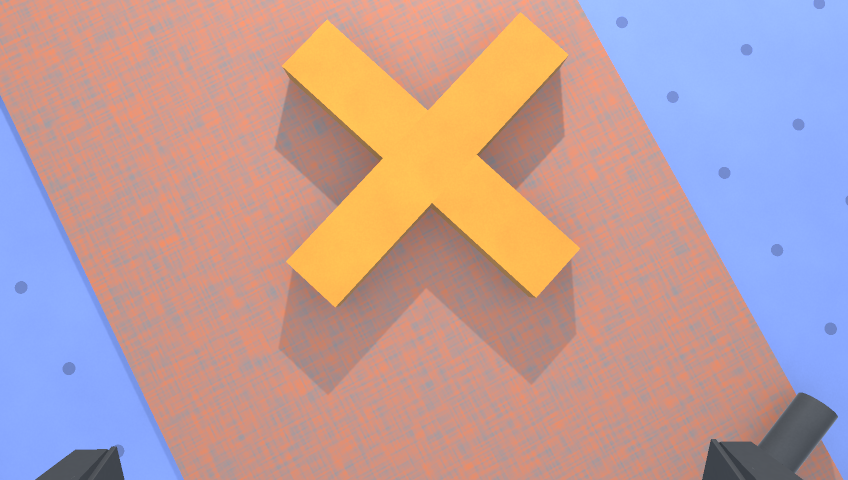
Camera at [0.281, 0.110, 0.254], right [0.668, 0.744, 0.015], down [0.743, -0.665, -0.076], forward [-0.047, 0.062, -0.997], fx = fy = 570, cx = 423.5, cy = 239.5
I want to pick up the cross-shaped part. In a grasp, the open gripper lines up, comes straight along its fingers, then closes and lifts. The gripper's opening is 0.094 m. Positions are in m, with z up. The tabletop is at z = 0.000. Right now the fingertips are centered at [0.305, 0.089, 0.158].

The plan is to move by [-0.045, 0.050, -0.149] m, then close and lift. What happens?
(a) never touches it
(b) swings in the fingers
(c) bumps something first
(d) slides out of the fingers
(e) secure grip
c

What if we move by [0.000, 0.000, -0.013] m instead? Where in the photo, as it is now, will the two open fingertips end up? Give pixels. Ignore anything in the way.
[160, 457] and [665, 450]
